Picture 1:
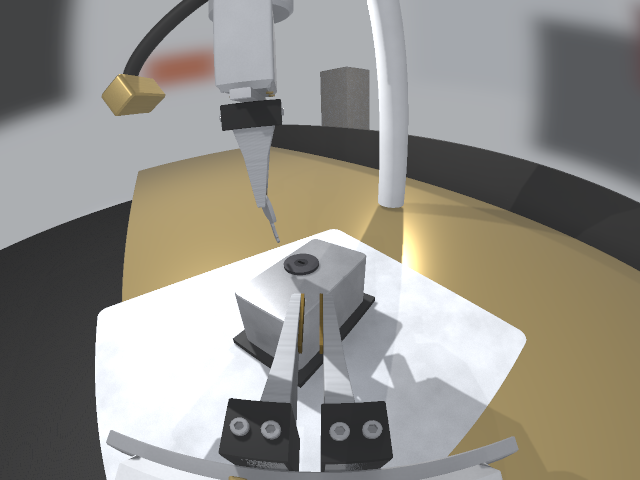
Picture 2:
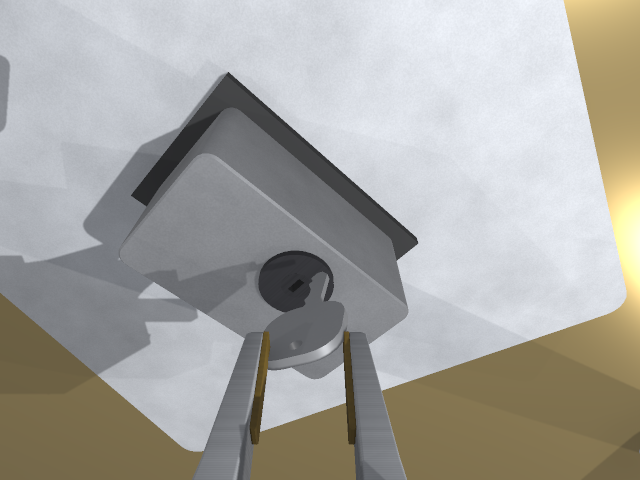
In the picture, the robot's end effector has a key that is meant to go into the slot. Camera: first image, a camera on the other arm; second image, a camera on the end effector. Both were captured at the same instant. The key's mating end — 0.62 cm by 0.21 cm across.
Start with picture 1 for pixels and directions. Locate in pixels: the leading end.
[278, 242]

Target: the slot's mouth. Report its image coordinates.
[301, 262]

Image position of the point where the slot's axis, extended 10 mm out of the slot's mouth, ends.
[300, 252]

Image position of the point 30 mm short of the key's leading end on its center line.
[268, 213]

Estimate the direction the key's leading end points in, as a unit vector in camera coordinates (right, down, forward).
[0.18, 0.78, 0.60]

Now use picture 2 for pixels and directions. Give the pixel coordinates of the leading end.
[321, 274]

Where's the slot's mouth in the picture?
[296, 285]

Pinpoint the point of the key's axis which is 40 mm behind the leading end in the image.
[299, 342]

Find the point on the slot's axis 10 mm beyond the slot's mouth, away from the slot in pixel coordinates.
[294, 302]

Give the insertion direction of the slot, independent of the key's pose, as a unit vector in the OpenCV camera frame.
[0.00, -0.54, 0.84]

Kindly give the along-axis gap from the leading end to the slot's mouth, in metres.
0.0163 m

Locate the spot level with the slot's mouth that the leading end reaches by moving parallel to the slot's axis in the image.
[321, 248]

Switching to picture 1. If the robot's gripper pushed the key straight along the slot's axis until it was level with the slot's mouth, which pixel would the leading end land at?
[280, 258]

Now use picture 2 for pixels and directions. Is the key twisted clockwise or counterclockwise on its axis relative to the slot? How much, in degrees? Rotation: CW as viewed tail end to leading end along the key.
Clockwise, 25°

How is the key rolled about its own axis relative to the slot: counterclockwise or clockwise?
Clockwise

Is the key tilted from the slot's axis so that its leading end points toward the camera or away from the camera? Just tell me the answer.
Away

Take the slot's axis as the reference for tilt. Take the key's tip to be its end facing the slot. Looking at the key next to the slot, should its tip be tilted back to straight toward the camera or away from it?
Its tip should be tilted back toward the camera.

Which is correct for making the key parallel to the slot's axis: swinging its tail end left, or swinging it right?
Right

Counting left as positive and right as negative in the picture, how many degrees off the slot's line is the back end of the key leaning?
9°

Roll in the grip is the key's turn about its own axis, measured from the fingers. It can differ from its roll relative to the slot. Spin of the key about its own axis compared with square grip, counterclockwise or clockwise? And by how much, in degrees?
Counterclockwise, 21°

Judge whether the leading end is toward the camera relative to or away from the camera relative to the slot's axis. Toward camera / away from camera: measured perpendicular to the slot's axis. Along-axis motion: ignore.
Toward
